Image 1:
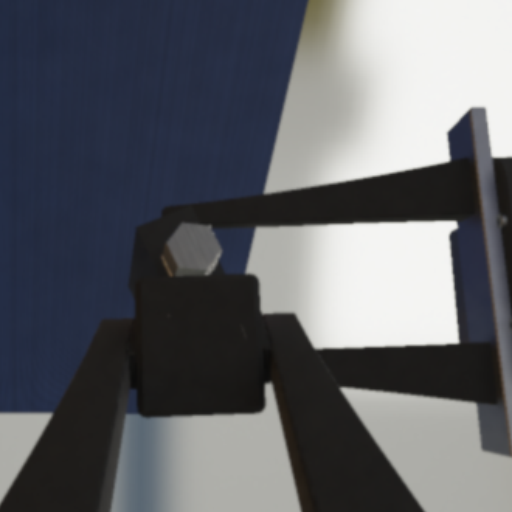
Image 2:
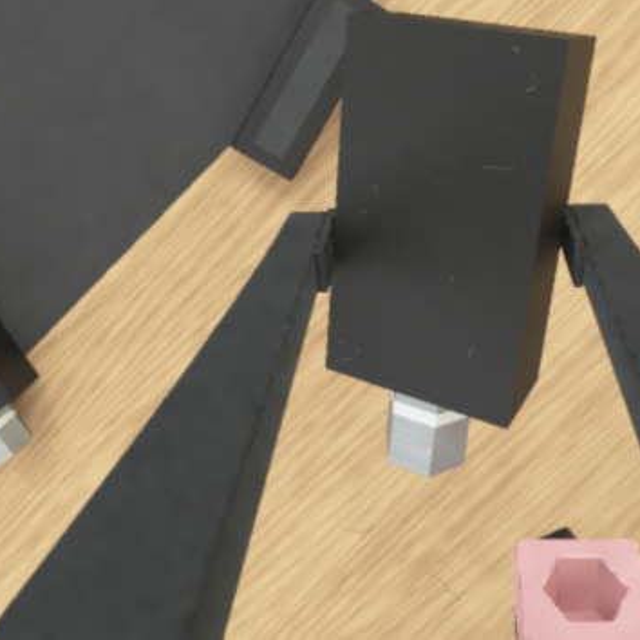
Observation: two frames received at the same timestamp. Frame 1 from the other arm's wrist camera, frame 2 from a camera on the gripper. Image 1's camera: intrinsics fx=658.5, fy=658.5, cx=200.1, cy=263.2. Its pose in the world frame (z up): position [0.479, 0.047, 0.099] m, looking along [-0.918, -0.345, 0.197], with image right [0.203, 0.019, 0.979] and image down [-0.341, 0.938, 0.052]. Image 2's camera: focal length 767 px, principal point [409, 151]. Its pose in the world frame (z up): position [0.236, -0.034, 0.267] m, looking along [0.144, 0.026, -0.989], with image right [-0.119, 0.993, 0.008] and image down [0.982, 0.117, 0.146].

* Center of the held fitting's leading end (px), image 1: [194, 246]
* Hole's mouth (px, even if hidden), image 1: [199, 350]
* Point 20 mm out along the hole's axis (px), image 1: [199, 355]
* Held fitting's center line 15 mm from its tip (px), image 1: [188, 263]
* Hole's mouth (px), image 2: [584, 586]
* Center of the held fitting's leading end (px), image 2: [423, 451]
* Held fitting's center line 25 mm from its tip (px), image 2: [438, 328]
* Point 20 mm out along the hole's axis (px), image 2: [588, 508]
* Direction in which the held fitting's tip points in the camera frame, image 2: [-0.10, 0.97, 0.22]
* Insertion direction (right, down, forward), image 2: [0.05, 0.94, 0.34]
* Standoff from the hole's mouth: 33.7 mm
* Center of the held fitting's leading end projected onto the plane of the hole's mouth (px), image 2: [430, 585]
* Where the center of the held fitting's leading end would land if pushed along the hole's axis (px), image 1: [192, 214]
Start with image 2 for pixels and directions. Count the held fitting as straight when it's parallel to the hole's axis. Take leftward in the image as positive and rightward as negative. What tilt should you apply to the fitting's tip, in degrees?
-7°
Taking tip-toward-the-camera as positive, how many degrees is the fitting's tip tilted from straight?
8 degrees
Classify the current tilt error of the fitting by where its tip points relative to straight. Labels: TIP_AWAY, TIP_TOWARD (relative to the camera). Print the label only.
TIP_TOWARD
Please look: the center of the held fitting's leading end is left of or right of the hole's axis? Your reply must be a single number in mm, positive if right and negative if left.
-30.8
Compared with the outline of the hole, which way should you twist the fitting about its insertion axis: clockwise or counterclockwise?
Twist it counterclockwise.
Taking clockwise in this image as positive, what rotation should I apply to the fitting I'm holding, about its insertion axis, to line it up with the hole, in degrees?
-23°
